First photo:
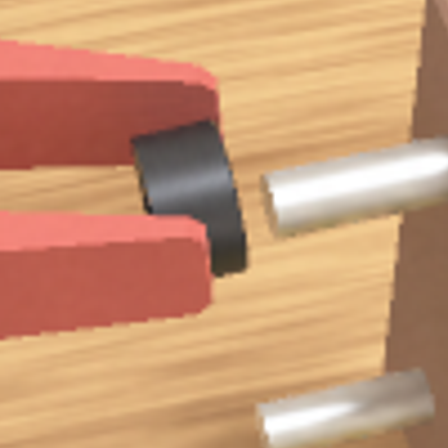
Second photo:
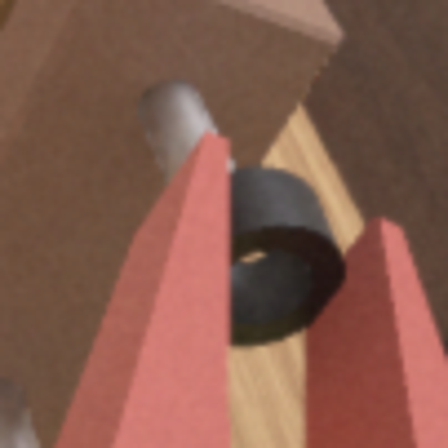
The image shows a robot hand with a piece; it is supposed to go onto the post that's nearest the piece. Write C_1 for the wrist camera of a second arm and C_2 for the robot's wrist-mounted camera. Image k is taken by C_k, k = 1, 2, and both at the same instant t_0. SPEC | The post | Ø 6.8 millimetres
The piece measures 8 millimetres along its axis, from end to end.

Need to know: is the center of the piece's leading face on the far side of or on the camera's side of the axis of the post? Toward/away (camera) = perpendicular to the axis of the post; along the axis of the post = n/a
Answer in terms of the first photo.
camera's side
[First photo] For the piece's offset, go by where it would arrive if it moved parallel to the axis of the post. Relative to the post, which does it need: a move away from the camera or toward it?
away
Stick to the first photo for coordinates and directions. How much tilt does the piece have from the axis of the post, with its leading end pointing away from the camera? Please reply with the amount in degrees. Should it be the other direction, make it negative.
-4
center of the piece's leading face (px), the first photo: (230, 194)
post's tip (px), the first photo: (269, 207)
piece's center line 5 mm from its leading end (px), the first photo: (181, 206)
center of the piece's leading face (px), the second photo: (242, 227)
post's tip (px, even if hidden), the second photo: (222, 224)
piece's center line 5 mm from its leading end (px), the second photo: (255, 263)
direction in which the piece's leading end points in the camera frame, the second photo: [-0.25, -0.69, 0.68]
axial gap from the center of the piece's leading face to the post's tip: 3.8 mm
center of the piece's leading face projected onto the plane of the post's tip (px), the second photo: (230, 202)
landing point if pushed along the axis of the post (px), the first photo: (268, 186)
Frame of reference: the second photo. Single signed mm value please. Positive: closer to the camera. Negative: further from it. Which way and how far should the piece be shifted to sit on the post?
-2.2
